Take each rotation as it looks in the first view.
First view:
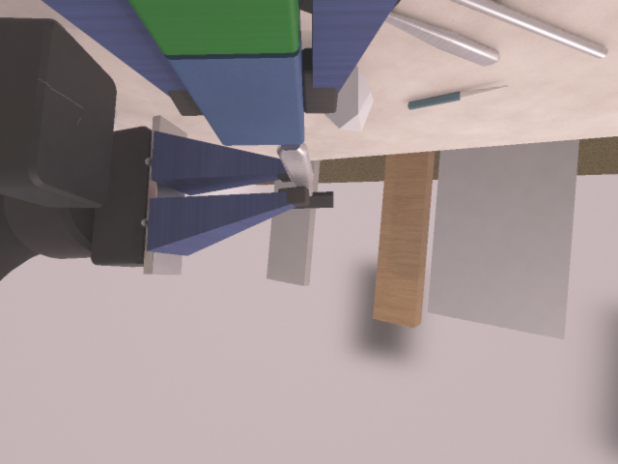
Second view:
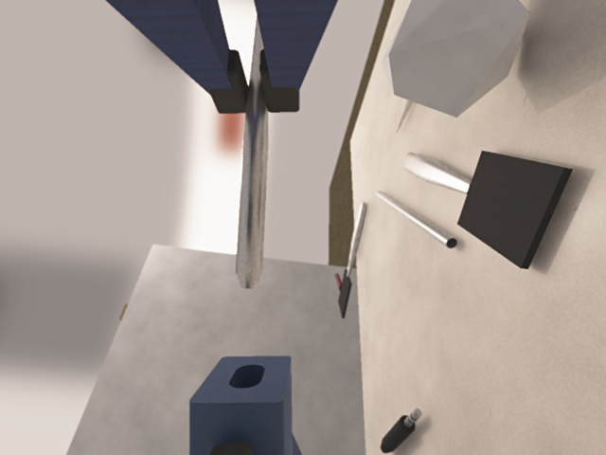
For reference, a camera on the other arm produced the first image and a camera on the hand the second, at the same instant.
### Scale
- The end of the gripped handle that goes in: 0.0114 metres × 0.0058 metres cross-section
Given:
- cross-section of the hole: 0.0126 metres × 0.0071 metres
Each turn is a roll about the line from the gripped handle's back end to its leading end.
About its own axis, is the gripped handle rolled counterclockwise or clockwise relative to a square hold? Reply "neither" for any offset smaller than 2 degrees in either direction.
neither
